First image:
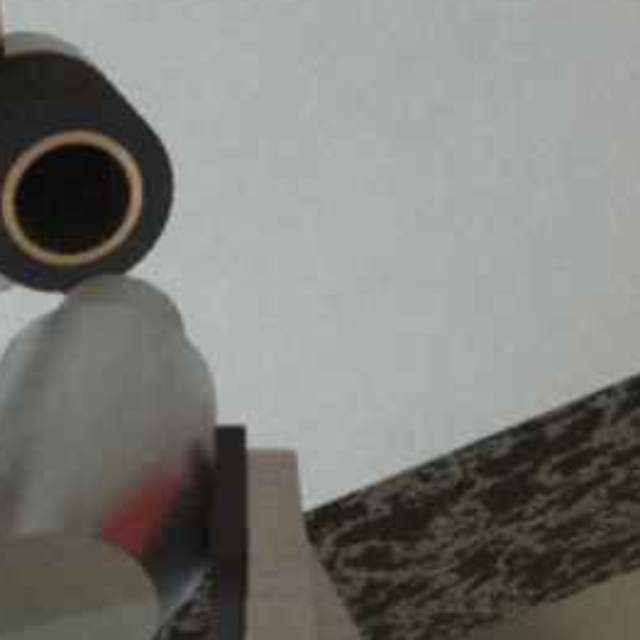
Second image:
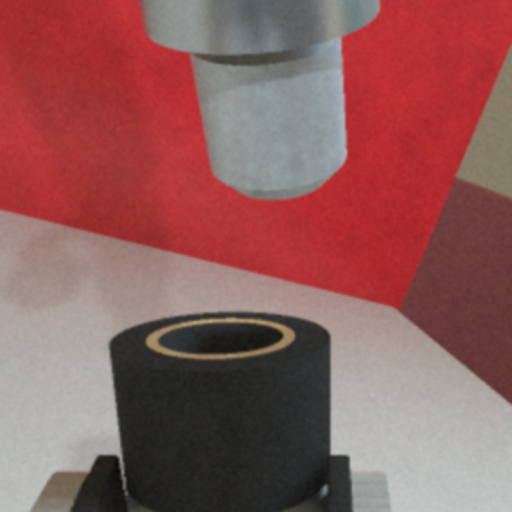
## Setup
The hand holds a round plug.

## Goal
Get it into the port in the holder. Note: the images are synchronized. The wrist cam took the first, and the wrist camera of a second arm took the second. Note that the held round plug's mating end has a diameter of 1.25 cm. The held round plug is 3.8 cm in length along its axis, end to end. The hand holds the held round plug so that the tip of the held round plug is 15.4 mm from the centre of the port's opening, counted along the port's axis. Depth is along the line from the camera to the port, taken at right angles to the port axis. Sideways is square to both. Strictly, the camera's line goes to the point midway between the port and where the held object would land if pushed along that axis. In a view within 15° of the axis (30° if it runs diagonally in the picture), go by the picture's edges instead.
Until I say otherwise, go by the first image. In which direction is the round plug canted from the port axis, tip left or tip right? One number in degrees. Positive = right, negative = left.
18.4
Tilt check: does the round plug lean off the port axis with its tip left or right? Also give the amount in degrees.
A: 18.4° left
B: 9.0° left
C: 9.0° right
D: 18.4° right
D
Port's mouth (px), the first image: (73, 200)
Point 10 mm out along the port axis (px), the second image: (215, 236)
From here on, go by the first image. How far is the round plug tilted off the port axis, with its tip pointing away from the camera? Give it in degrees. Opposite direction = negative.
13.1
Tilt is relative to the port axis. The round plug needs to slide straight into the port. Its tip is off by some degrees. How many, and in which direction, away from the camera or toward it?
13.1 degrees, away from the camera.
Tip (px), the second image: (280, 177)
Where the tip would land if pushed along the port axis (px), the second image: (284, 336)
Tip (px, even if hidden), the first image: (121, 325)
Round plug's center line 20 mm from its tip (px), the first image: (96, 443)
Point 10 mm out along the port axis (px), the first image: (100, 241)
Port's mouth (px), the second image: (221, 337)
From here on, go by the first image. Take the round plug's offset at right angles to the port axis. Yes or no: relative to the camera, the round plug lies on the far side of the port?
Yes
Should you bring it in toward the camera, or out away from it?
In toward the camera
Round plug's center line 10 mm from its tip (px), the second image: (268, 65)
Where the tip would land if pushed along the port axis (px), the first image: (79, 254)
